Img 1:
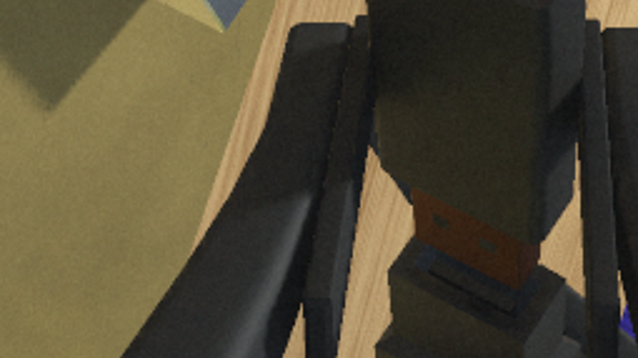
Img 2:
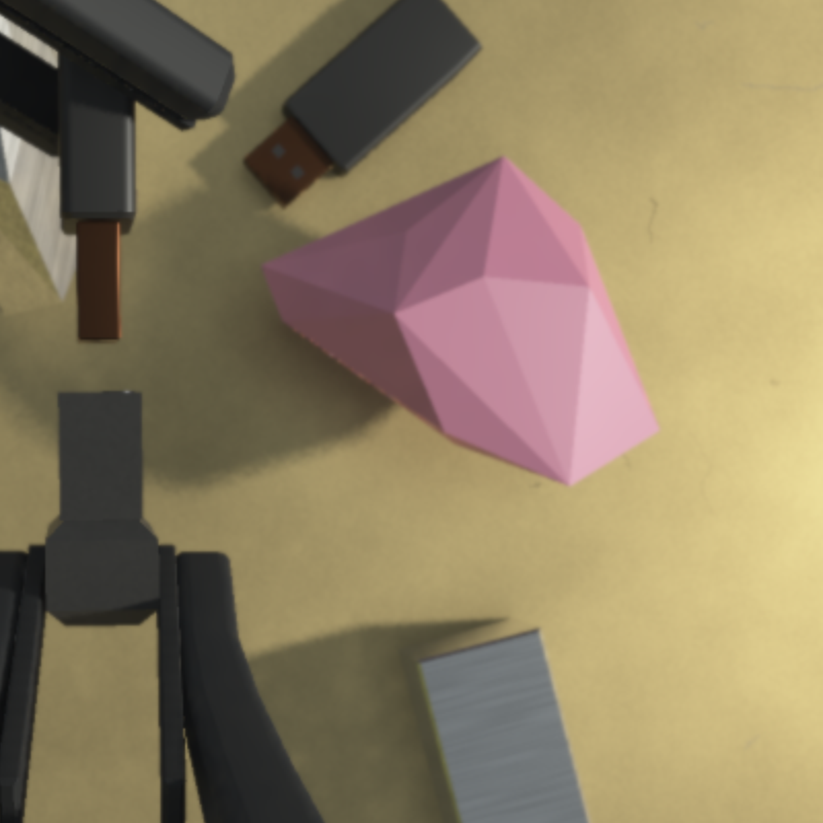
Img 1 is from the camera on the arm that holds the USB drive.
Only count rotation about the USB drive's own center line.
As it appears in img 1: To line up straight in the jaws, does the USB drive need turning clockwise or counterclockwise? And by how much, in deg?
29.3 deg counterclockwise
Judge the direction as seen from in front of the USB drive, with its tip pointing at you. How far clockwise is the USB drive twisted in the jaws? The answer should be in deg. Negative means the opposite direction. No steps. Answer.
-29.3
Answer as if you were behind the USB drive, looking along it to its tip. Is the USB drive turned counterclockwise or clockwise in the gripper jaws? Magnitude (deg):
29.3 deg clockwise
